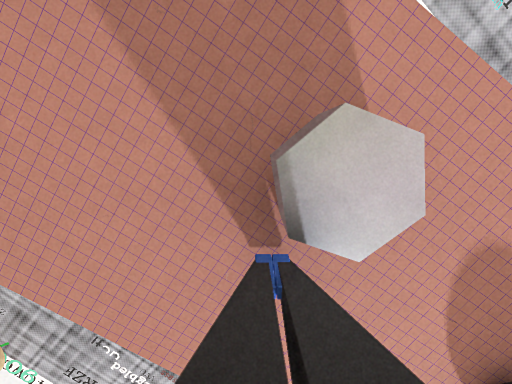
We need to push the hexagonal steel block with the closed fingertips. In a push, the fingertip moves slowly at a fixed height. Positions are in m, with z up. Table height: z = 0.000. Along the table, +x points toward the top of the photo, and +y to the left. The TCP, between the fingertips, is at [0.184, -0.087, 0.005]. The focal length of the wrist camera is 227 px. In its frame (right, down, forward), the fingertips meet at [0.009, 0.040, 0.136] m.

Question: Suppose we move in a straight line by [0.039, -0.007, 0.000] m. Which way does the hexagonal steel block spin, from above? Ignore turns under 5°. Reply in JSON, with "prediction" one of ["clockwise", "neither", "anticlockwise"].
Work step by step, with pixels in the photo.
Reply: The push goes from [271, 259] to [284, 196].
In the photo, it goes mostly up.
The center of mass is at [336, 180]. Projected to the push's height, it's at [327, 176].
The push's line passes left of the center of mass.
Pushing up, left of the center of mass, turns it clockwise.
Answer: {"prediction": "clockwise"}

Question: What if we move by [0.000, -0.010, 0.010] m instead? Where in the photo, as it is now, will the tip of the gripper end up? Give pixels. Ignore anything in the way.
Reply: [291, 268]
